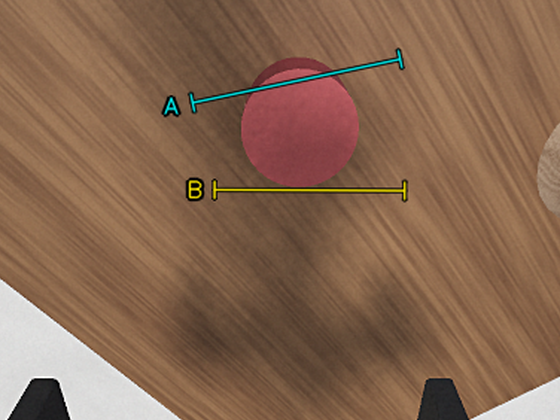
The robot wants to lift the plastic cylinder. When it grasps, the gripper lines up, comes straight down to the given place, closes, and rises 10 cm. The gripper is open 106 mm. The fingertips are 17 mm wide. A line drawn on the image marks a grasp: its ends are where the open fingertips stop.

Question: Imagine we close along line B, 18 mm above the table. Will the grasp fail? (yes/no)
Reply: yes
